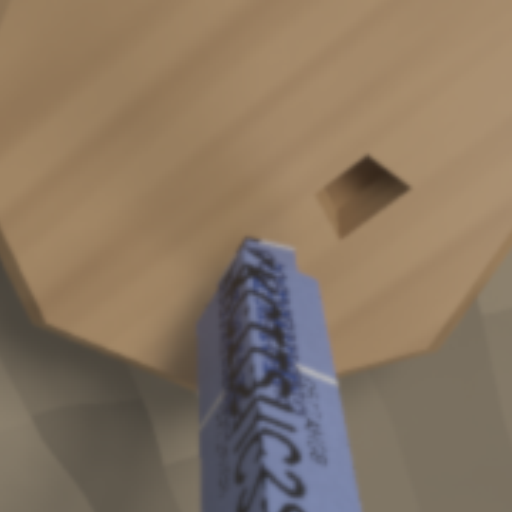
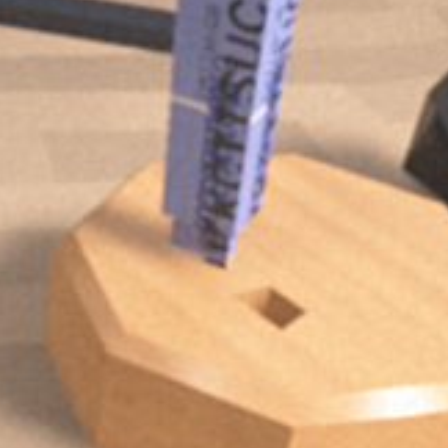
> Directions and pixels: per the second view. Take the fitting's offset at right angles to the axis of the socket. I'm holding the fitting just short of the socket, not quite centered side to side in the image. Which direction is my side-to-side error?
Leftward.

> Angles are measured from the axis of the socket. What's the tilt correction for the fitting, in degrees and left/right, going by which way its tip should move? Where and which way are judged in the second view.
3° left

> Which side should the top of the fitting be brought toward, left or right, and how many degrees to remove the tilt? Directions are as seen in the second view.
Right, 3°

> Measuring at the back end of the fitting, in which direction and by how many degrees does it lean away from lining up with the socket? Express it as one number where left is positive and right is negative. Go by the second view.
+3°

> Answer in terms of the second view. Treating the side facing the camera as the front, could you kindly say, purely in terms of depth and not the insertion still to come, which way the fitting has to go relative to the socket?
Toward the front

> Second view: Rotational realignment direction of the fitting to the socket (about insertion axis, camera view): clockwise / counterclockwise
clockwise

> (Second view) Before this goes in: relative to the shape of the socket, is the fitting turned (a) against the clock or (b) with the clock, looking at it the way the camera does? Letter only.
a

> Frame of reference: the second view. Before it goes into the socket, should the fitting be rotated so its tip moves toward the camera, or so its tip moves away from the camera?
It should be rotated so its tip moves toward the camera.

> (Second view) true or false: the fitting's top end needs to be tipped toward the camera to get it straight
false
